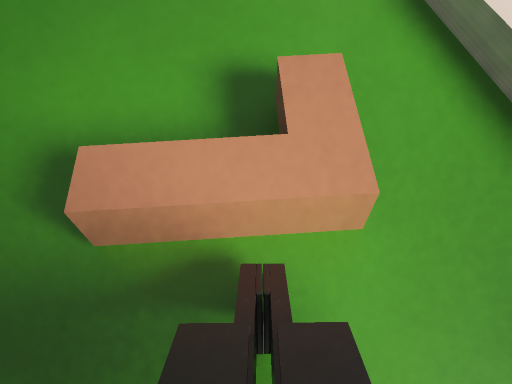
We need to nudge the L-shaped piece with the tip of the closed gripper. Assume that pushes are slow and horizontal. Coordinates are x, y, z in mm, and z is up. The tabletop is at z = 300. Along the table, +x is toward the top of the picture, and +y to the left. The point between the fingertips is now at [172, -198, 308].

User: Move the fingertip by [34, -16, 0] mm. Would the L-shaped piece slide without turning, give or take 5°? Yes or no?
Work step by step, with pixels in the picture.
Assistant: The push goes from [262, 290] to [309, 190].
In the picture, it goes mostly up.
The center of mass is at [253, 165]. Projected to the push's height, it's at [253, 171].
The push's line passes right of the center of mass.
Pushing up, right of the center of mass, turns it counterclockwise.
Answer: No
